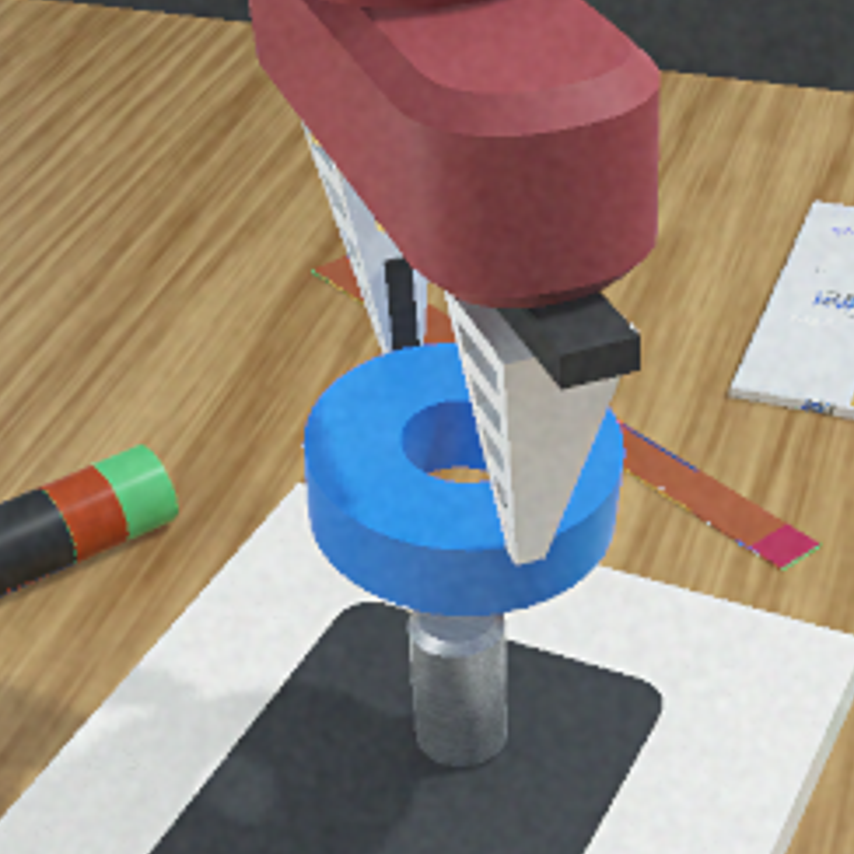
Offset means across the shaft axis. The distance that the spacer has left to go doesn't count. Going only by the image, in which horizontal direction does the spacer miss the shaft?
Rightward

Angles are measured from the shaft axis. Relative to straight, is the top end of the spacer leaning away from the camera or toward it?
It leans 4 degrees toward the camera.

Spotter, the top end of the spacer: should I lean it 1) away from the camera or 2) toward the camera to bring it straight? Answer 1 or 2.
1

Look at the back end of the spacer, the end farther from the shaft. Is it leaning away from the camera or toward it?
Toward it

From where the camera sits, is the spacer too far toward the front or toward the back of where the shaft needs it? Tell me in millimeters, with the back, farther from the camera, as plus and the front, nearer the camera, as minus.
-3 mm

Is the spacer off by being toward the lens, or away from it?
Toward the lens, 3 mm.

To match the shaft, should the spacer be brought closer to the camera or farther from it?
Farther

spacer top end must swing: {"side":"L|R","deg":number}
{"side":"L","deg":3}

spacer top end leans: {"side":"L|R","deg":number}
{"side":"R","deg":3}
